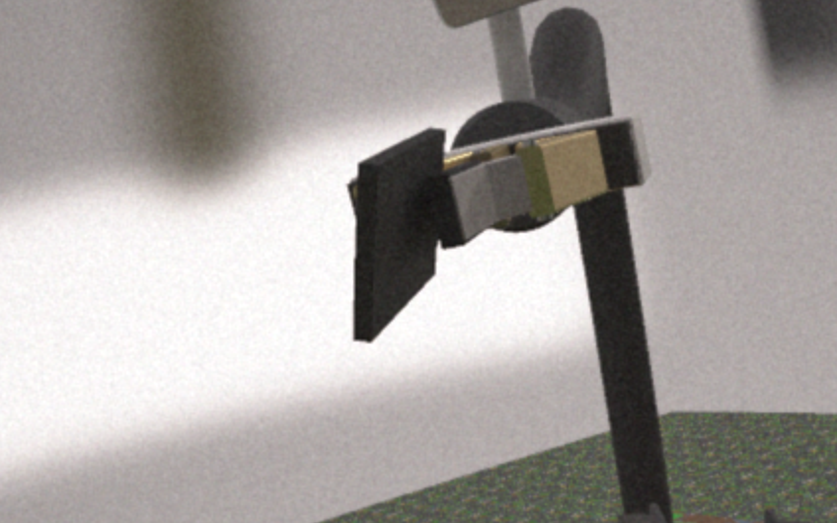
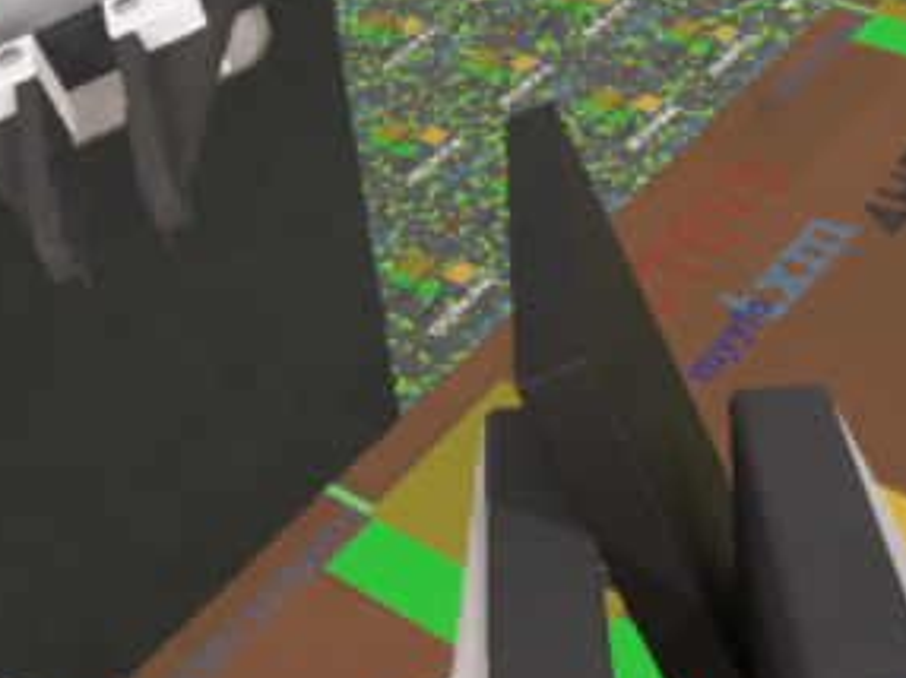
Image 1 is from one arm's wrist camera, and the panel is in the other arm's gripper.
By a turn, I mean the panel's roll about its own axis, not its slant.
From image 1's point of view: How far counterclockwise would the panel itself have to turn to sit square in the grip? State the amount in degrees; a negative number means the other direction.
+20
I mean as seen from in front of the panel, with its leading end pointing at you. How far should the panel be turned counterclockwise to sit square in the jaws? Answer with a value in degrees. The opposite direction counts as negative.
+20
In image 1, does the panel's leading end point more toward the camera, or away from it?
toward
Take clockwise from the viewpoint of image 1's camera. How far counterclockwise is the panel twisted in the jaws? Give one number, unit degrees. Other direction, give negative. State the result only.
-20
